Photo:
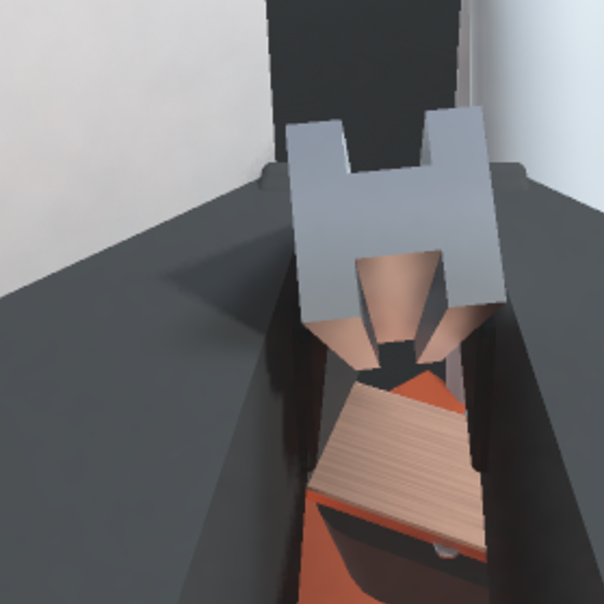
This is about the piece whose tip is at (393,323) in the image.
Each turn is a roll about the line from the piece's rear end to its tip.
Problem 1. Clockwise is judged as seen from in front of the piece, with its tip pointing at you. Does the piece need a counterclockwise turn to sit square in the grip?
Yes

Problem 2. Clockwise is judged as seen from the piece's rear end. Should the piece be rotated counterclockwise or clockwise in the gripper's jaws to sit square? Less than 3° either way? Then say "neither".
Clockwise

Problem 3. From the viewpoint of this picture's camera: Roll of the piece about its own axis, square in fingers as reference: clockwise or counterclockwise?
Counterclockwise

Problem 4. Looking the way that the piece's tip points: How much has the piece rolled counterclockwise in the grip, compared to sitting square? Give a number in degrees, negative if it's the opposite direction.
6
